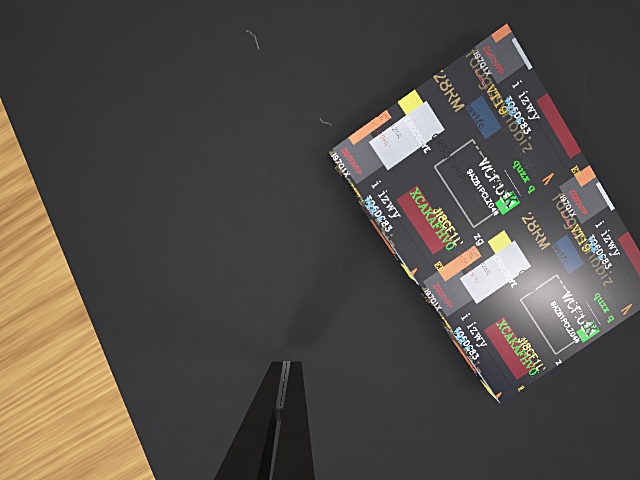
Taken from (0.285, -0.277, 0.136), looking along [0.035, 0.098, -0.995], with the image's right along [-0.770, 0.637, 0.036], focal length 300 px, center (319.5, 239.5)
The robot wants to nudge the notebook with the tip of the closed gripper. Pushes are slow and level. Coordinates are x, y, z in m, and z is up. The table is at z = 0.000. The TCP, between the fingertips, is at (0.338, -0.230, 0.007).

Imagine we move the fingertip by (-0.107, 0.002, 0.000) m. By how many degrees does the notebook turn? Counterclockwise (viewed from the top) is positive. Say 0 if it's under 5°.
-10

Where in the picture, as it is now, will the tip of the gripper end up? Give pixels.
(478, 217)

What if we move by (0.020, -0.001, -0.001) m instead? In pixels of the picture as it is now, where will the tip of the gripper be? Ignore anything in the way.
(252, 390)

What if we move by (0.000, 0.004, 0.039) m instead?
(285, 437)
